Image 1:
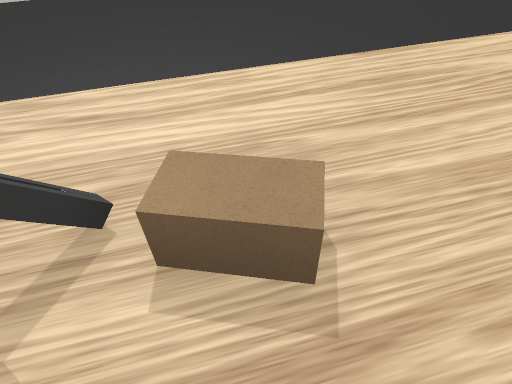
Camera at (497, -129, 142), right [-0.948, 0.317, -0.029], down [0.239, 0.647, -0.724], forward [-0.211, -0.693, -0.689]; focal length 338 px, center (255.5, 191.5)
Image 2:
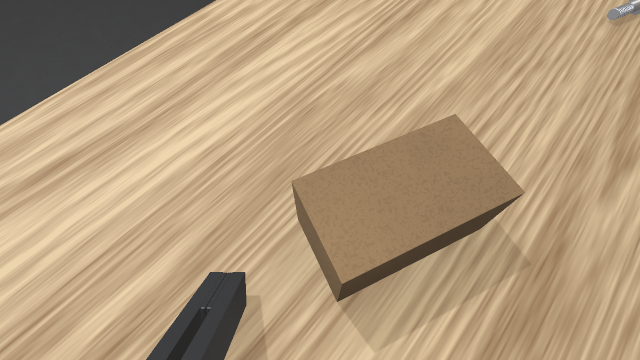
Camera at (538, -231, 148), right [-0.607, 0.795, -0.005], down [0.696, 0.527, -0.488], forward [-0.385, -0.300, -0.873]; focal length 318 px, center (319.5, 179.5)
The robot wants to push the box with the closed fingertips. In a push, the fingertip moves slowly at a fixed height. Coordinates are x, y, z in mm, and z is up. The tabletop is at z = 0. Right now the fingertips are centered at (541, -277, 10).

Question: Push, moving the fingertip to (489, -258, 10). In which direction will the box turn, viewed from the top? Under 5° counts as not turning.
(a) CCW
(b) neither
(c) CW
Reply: c
